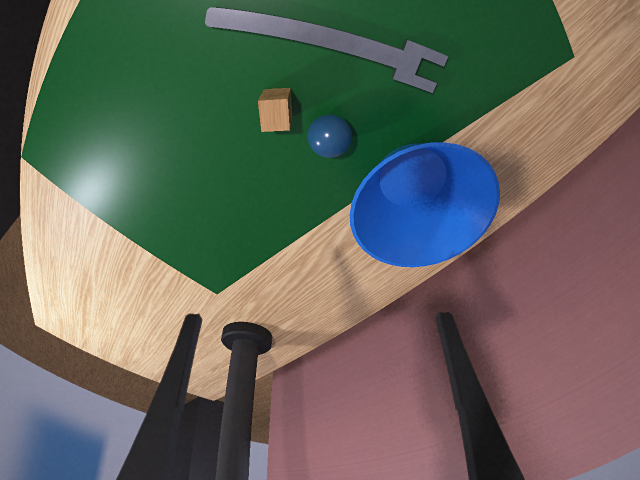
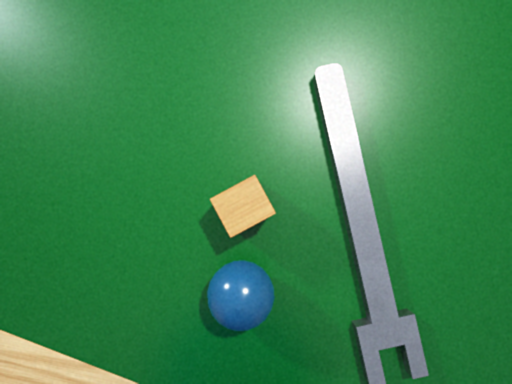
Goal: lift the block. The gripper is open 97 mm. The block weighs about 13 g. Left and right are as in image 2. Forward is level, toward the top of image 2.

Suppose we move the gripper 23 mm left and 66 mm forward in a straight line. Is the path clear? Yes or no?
Yes
